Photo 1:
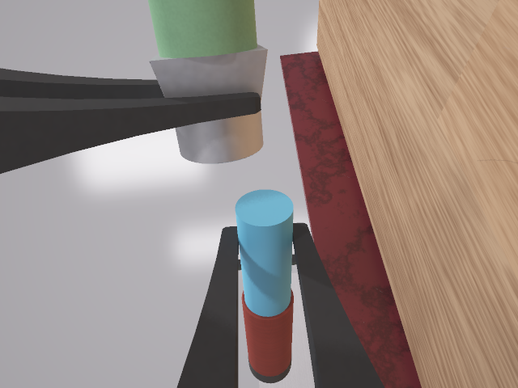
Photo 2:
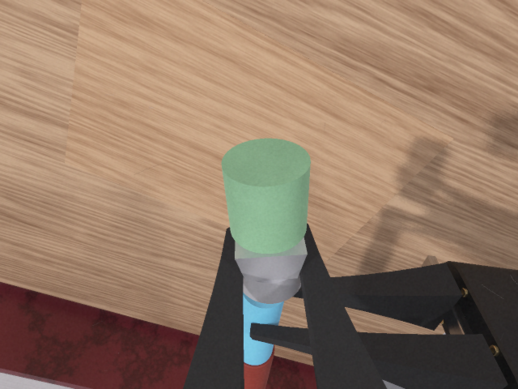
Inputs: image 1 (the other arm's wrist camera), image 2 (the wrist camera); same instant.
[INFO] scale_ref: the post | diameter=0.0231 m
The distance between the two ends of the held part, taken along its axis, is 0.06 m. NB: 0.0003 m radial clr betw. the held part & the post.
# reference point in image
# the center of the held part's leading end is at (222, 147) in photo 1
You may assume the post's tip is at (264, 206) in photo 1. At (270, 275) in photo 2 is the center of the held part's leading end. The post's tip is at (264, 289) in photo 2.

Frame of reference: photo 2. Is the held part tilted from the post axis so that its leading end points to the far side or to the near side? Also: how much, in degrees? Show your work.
If it were straight, the held part would be seen about 40° from end-on
It's seen about 38° from end-on
Its rear end leans 40 - 38 = 2° to the near side, so its leading end points to the far side
=> 2° to the far side
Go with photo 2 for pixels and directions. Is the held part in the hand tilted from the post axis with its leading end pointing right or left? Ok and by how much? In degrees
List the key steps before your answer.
Leading end at (270, 275)
50 mm back along its center line: (266, 183)
If it were straight, that would be at (287, 182)
The difference has a component of 20.0 px left
At about 2.9 px/mm, that's 20.0 / 2.9 = 6.9 mm
Its rear end leans asin(6.9 / 50) = 8° that way, so its leading end points right
=> 8° right
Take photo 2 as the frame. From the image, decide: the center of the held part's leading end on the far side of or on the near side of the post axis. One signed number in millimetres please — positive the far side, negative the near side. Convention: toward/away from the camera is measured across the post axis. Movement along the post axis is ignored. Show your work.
Photo 2: leading end at (270, 275), post at (264, 289)
Photo 1: leading end at (222, 147), post at (264, 206)
Let g be the gap along the axis, d the offset away from photo 2's camera, and s the offset to the right in photo 2
s ≈ 1.7 mm
In photo 2 it looks 6.0 mm out along the axis: 0.61 g + 0.79 d - 0.01 s = 6.0
In photo 1 it looks 20.9 mm out along the axis: 0.77 g - 0.04 d - 0.63 s = 20.9
Solving: g = 27.8 mm, d = -13.9 mm
=> -13.9
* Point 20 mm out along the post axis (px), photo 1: (262, 163)
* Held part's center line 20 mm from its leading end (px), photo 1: (213, 87)
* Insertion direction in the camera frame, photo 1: [0.04, 0.80, 0.60]
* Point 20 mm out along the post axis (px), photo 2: (268, 263)
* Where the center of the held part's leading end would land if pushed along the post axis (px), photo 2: (263, 312)
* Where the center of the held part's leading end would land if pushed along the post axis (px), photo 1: (229, 209)
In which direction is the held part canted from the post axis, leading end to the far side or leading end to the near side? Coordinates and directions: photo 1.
Near side
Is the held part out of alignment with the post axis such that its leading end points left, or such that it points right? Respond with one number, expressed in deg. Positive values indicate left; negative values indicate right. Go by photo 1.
-1
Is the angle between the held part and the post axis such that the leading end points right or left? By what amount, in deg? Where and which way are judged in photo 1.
1° right
